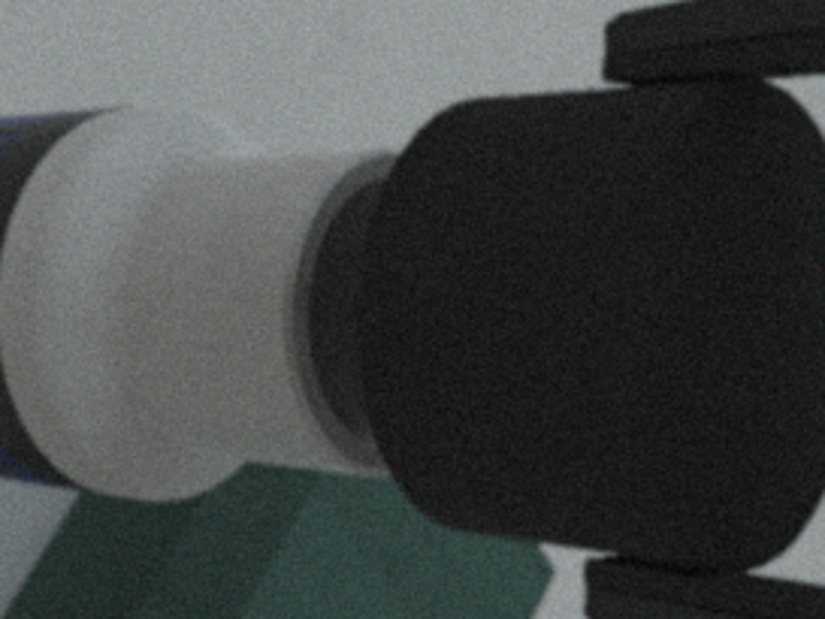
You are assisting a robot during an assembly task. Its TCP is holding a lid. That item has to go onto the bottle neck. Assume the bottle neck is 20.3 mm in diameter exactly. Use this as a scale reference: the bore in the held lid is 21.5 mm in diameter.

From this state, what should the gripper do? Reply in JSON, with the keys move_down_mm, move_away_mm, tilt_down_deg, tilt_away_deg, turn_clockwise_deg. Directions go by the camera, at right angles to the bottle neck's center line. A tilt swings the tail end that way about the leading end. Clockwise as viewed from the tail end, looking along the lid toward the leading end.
{"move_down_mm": 0.0, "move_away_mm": -0.4, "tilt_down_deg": 0, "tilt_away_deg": 0, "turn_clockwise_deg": 0}

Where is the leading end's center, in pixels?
[482, 315]

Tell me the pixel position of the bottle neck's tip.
[391, 312]

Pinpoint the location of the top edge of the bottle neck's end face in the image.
[397, 154]

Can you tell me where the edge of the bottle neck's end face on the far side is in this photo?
[480, 316]

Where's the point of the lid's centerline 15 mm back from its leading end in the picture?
[744, 325]

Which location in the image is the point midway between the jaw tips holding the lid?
[615, 320]

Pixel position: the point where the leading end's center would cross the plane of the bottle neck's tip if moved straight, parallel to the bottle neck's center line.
[395, 311]

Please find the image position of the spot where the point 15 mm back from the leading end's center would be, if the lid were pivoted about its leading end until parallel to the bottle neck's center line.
[744, 325]

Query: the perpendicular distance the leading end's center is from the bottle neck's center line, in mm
0.4 mm
